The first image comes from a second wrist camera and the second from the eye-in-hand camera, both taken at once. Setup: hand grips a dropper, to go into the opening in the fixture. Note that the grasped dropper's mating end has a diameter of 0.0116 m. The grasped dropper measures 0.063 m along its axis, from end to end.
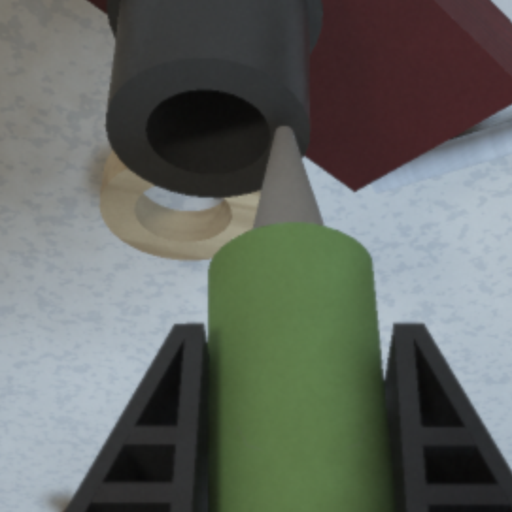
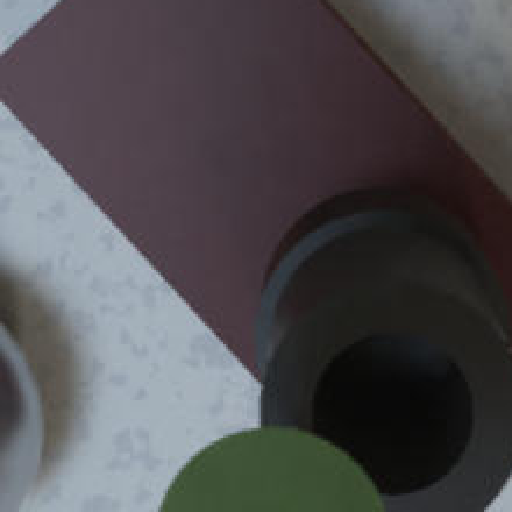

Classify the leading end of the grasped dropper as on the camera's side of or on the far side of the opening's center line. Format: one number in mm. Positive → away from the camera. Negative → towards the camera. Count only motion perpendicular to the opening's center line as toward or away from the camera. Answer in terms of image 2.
+1.7
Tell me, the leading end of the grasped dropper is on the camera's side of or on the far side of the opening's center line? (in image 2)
Far side
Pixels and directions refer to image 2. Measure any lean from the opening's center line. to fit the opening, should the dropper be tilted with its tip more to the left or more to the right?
left
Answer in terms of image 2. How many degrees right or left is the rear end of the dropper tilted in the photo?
2° left.
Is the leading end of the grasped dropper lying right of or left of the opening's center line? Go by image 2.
Left
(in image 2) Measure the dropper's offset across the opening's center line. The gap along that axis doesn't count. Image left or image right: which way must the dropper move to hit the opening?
Image right
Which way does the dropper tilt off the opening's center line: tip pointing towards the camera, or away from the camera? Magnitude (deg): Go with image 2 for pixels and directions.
Away, 1°
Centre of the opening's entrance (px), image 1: [208, 134]
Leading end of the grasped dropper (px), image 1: [283, 131]
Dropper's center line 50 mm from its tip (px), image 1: [299, 474]
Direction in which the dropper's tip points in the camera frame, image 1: [-0.02, -0.87, 0.49]
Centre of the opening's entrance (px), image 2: [392, 414]
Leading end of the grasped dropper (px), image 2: [292, 437]
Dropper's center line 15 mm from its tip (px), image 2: [280, 503]
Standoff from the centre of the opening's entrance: 1.4 mm
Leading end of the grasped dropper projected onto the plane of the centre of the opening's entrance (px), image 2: [293, 431]
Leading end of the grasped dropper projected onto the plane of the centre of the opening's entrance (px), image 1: [284, 124]
